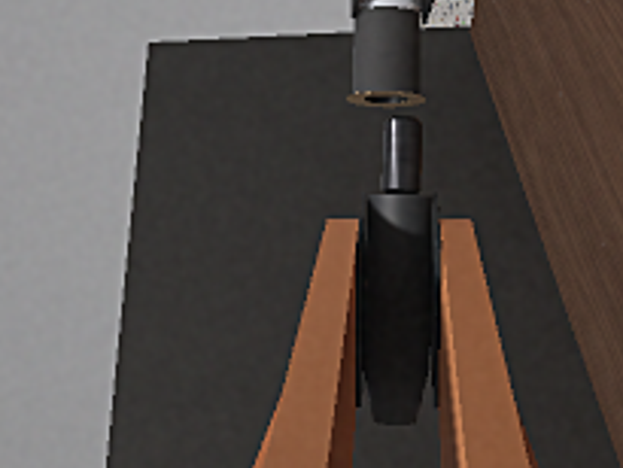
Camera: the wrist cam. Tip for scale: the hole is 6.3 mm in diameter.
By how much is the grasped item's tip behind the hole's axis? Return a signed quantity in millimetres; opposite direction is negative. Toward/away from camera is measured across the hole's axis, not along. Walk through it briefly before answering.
Tip at [403, 117], hole at [386, 99]
Gap along the axis ≈ 2.0 mm
Pushed straight in, it lands at [403, 103]
Its miss has a component of 4.3 px away from the viewer
Scale that way ≈ 1.4 px/mm
Offset = 4.3 / 1.4 = 3.1 mm
Answer: 3.1
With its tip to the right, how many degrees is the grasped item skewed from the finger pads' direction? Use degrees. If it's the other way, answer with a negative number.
1
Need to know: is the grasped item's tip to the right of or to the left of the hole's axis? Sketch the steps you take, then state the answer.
Tip at [403, 117], hole at [386, 99]
Gap along the axis ≈ 2.0 mm
Pushed straight in, it lands at [403, 103]
Its miss has a component of 17.4 px to the right
Scale that way ≈ 7.14 px/mm
Offset = 17.4 / 7.14 = 2.4 mm
Answer: Right
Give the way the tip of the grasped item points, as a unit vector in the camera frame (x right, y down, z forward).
[0.03, -0.97, 0.22]
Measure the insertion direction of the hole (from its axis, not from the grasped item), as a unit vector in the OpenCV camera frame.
[0.01, -0.97, 0.25]
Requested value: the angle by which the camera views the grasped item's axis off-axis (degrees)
82 degrees
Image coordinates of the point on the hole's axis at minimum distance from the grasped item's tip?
[386, 113]
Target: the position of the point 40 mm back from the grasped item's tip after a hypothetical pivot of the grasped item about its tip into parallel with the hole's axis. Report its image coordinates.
[400, 422]
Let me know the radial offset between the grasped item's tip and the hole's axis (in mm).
3.9 mm
